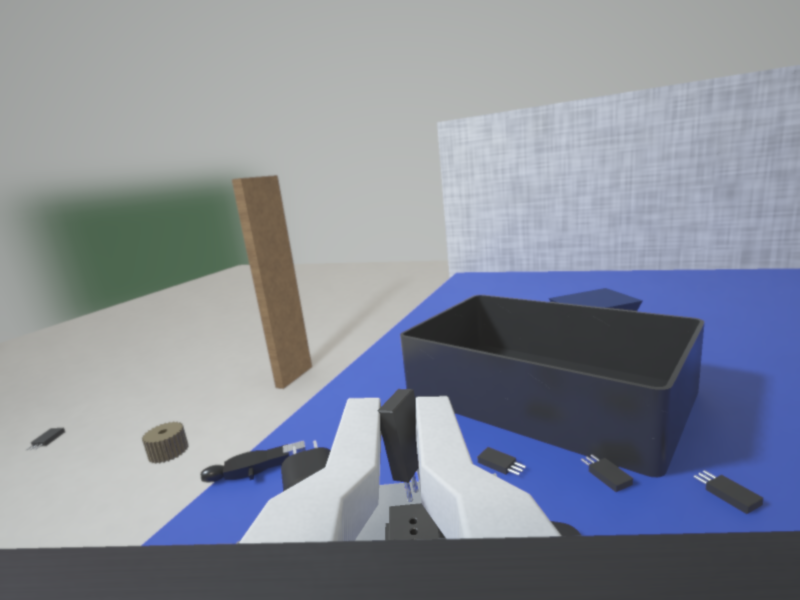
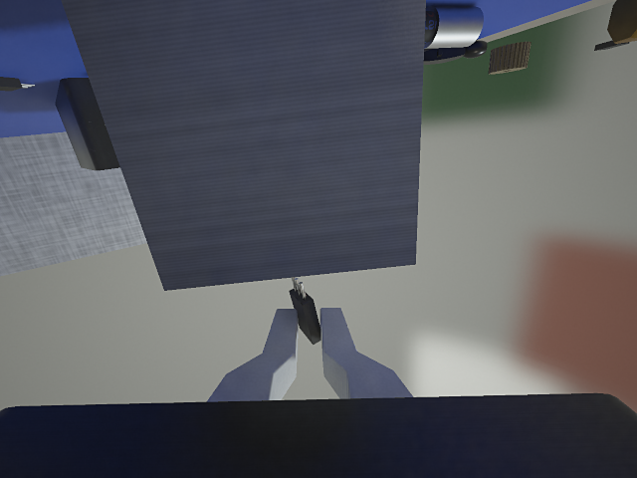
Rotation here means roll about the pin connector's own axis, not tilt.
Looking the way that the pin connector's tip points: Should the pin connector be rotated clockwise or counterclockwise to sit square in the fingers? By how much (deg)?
Counterclockwise, 27°
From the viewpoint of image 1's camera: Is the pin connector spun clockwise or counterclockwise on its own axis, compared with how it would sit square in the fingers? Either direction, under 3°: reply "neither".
Clockwise
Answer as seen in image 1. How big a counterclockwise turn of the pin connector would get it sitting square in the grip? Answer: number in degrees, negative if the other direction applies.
27
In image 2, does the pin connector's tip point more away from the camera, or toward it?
Toward
